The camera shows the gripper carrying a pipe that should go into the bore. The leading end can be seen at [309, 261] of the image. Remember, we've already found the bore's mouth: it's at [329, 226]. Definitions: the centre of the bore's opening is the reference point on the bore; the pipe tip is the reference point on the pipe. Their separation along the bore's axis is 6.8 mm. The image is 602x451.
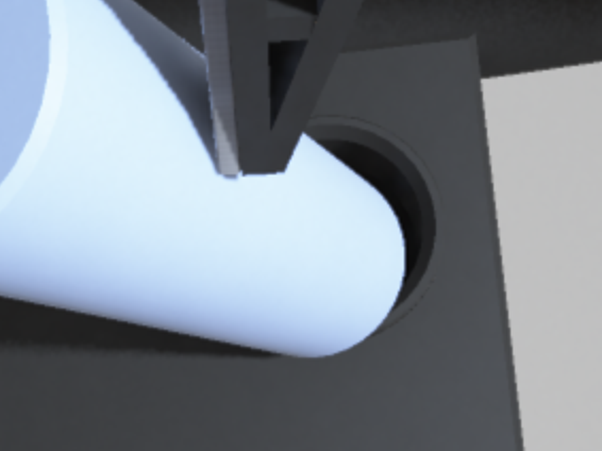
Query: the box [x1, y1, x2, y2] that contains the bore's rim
[235, 135, 423, 319]
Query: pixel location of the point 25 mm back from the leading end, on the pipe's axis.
[258, 238]
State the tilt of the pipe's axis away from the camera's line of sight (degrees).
18
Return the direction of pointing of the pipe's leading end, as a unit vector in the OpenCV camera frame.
[0.34, 0.06, 0.94]
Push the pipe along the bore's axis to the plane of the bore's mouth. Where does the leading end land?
[310, 269]
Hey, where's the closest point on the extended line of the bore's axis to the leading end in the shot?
[329, 217]
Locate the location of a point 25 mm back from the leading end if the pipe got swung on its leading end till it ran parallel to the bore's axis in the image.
[306, 227]
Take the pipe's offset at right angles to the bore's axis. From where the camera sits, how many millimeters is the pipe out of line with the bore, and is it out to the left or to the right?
3 mm, to the left
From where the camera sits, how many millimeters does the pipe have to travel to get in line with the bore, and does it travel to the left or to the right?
3 mm, to the right
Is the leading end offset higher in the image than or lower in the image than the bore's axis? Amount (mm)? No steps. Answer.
7 mm lower
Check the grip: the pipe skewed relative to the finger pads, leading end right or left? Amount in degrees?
18 deg right
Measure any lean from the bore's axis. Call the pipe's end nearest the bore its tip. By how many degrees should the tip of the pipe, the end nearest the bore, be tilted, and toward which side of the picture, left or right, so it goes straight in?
16° to the left
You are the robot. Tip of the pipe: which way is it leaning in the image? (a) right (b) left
a
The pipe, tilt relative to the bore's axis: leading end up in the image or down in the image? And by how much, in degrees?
3 deg up
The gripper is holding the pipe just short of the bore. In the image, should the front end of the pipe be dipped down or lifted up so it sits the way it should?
down
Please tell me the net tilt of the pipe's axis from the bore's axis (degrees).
16
